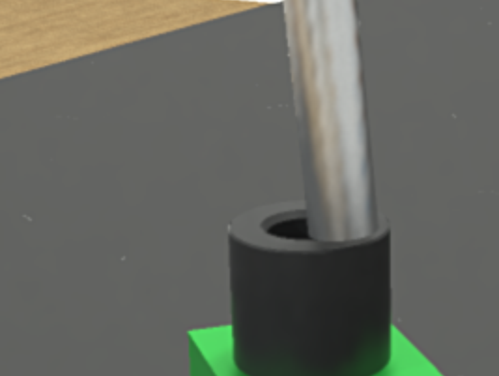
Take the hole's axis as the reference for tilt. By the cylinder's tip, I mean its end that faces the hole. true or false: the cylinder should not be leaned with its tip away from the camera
false
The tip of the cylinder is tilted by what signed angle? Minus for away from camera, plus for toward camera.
+3°
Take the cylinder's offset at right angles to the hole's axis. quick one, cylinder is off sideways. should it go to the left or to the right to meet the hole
to the left
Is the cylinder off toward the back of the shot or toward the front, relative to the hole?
Toward the front
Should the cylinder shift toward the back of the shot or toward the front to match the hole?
Toward the back
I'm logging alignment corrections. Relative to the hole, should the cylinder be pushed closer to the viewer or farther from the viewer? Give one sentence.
It should be pushed farther from the viewer.
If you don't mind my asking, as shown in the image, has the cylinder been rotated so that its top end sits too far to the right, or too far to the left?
Its top end sits 5° too far to the left.
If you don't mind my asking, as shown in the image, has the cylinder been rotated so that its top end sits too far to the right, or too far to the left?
Its top end sits 5° too far to the left.
